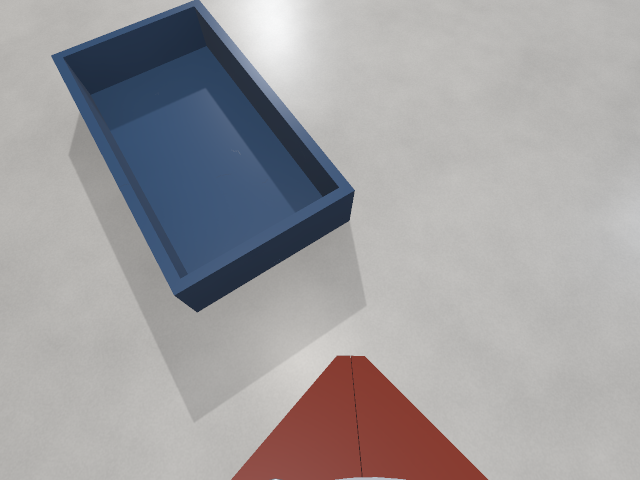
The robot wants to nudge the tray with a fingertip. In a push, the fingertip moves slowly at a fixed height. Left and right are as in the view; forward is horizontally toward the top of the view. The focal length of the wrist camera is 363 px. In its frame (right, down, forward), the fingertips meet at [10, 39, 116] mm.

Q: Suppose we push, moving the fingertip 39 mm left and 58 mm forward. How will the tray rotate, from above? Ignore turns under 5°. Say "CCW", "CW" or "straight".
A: straight

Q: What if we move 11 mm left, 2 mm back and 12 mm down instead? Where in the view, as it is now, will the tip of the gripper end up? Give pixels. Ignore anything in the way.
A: [315, 369]
